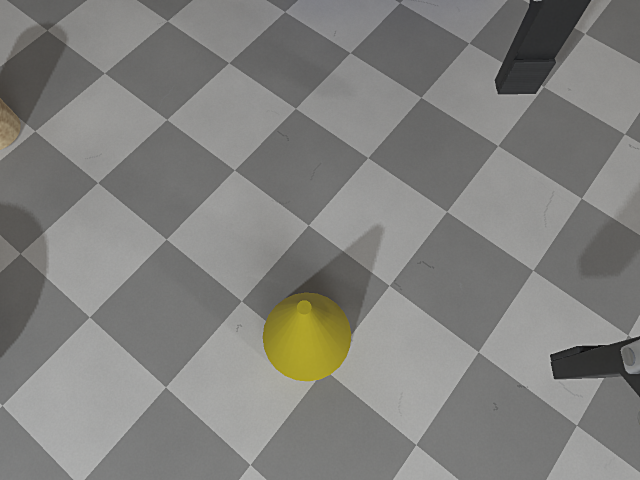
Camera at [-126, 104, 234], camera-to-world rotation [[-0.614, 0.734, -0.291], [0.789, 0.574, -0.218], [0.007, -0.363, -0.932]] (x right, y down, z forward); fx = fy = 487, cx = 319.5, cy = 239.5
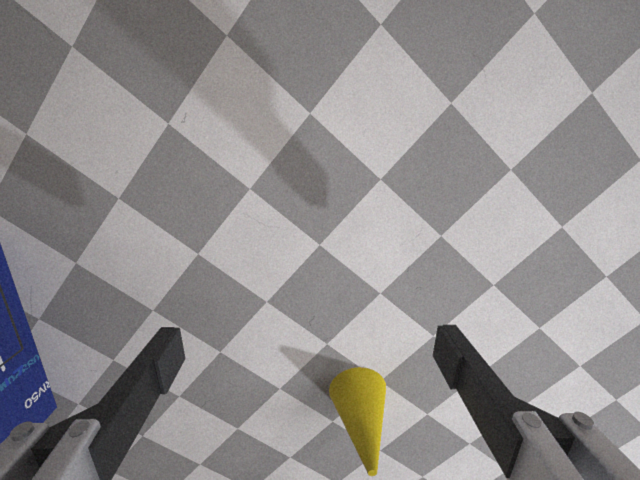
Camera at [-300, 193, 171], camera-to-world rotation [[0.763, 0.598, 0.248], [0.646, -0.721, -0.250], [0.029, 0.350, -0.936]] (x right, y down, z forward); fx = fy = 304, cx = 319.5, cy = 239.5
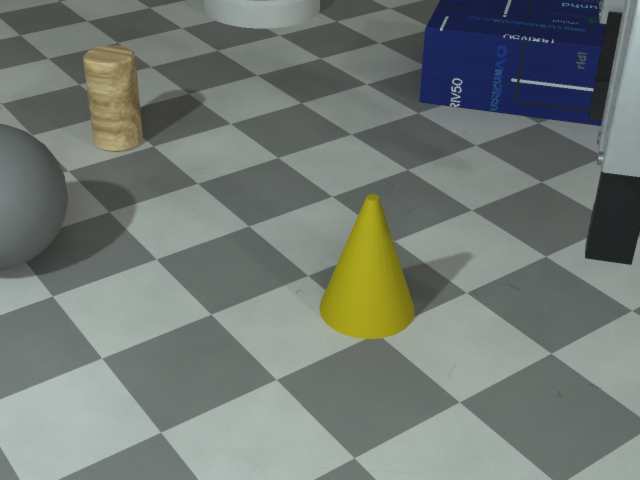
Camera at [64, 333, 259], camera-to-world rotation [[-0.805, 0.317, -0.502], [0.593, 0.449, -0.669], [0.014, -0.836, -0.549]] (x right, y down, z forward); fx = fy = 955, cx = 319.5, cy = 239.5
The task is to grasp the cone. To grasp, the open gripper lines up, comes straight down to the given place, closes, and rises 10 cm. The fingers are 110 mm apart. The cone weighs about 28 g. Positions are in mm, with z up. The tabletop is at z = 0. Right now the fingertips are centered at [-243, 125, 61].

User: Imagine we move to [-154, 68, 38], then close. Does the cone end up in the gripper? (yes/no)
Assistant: yes

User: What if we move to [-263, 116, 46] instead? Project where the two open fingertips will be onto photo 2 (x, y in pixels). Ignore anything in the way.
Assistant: [149, 310] and [382, 309]

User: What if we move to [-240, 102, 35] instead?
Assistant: [186, 340] and [389, 337]
